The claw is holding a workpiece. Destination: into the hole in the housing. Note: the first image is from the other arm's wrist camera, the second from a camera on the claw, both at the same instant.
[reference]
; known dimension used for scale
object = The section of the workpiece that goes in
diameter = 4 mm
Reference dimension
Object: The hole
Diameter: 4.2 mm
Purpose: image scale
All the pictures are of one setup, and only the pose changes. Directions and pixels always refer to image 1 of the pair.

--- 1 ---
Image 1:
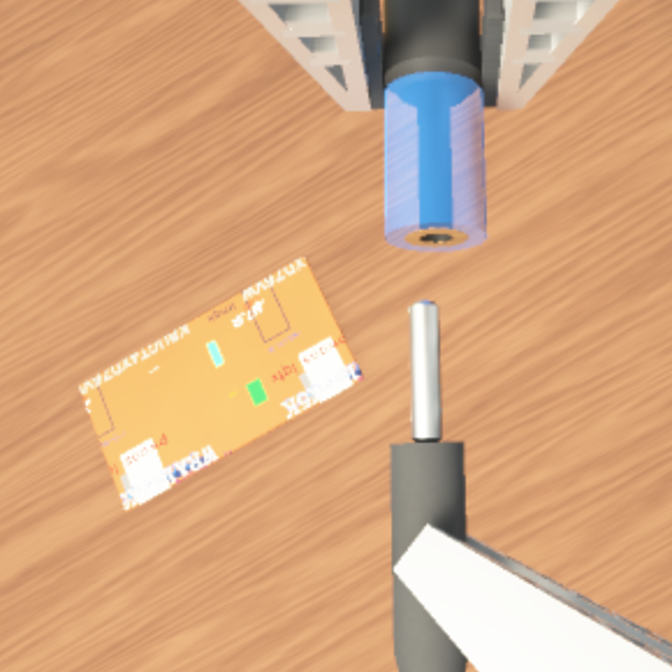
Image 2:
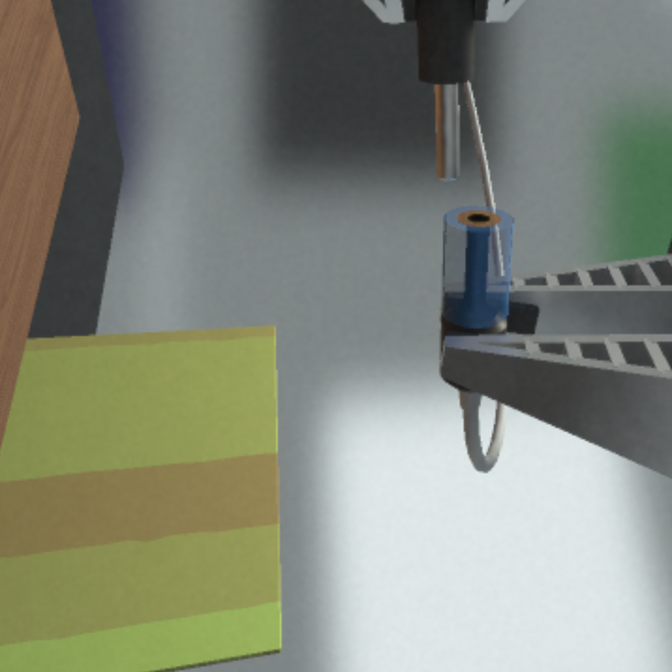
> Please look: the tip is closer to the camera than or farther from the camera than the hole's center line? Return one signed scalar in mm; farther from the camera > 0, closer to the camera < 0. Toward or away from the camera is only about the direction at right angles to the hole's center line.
5.7

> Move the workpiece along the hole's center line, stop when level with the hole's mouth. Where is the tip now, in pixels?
(422, 250)

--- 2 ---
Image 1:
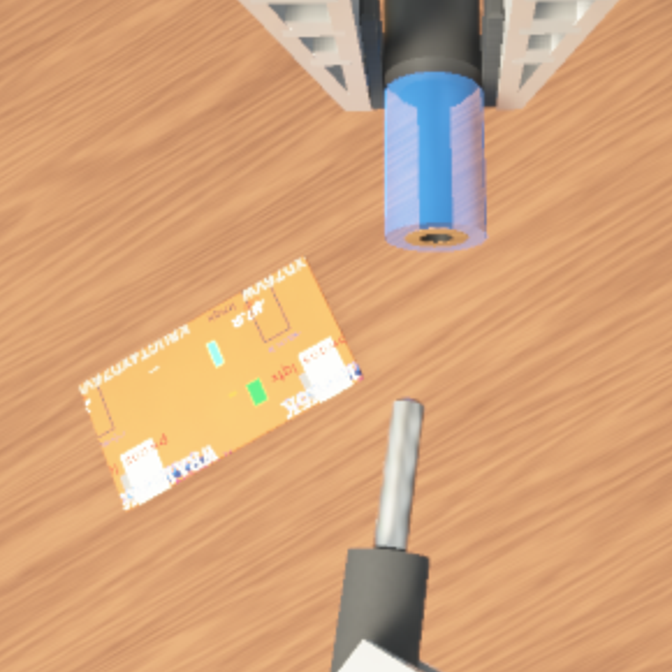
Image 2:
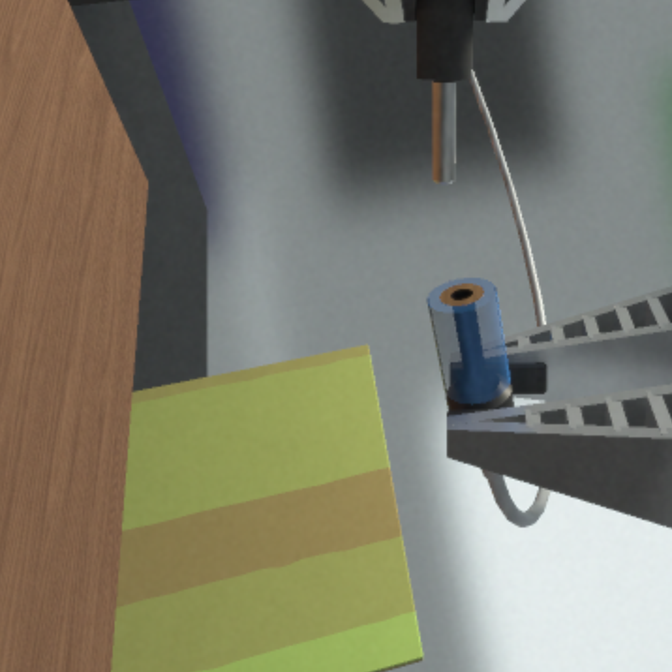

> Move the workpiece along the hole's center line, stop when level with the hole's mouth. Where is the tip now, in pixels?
(406, 238)

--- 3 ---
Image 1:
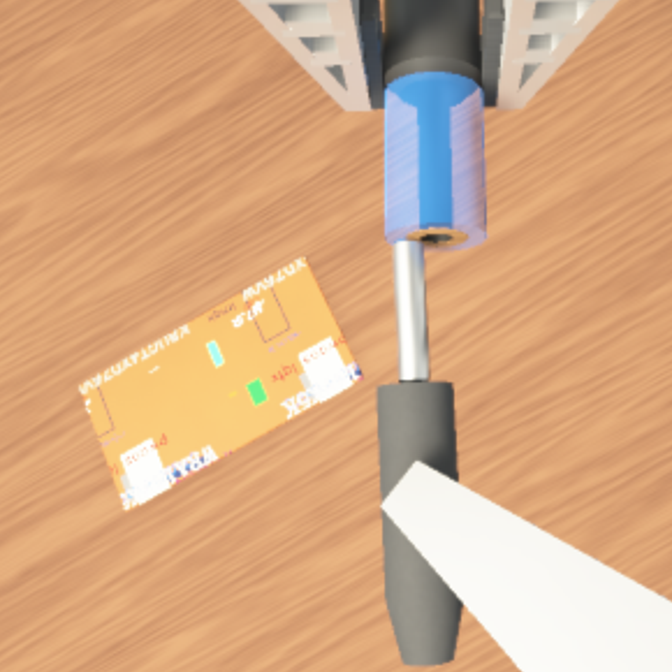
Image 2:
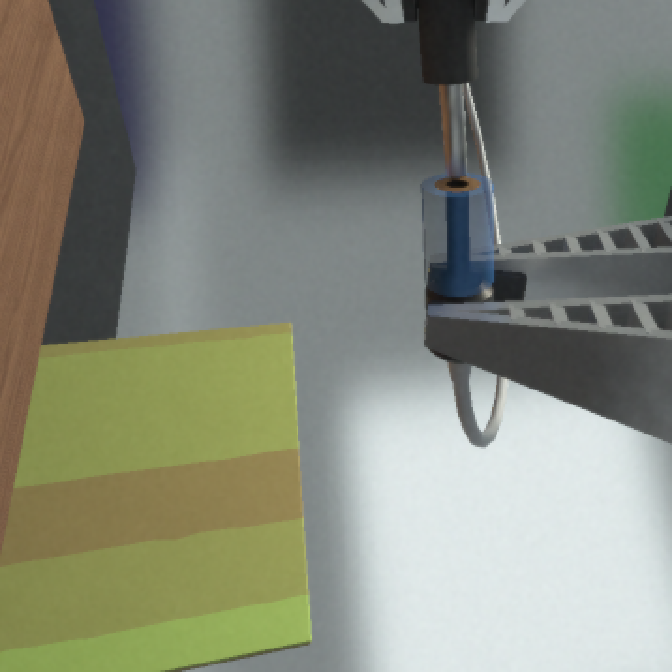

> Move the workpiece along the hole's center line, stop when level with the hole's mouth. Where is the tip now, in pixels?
(407, 238)
